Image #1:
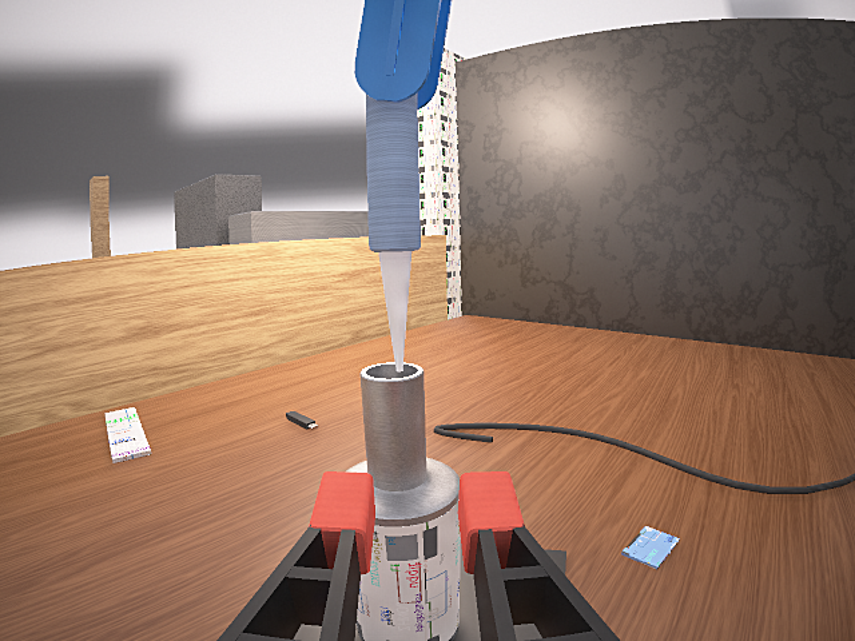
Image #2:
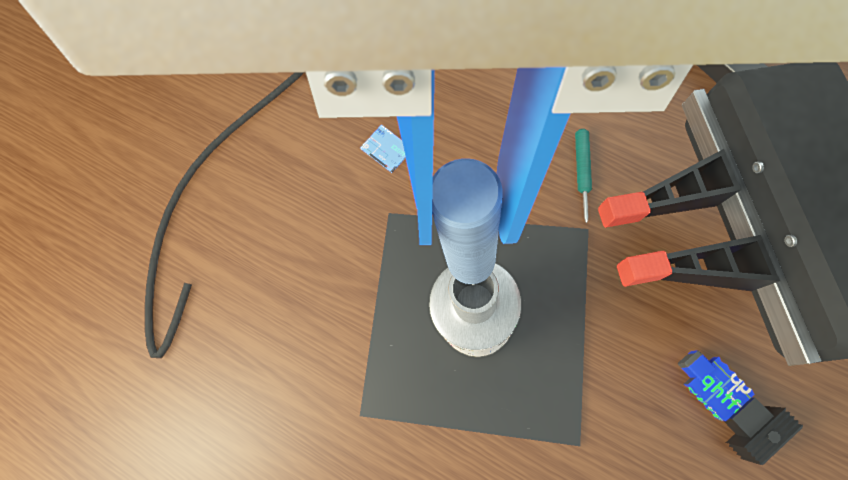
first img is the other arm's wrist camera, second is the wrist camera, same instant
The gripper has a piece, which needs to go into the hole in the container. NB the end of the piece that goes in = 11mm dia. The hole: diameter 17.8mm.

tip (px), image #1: (399, 370)
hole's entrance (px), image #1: (391, 370)
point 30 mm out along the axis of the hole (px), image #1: (388, 282)
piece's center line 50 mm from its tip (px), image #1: (394, 220)
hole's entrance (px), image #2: (473, 288)
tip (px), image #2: (473, 281)
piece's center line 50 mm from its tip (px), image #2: (470, 254)
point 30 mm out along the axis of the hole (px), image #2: (471, 274)
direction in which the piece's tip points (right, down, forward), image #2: [0.11, 0.26, 0.96]
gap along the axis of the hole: 0 mm
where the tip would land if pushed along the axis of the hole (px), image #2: (473, 282)
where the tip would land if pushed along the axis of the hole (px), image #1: (399, 371)
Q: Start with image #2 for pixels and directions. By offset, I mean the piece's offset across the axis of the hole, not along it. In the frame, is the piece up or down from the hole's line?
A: It's up from the line in the frame.
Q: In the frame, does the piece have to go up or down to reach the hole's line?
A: It has to go down in the frame.
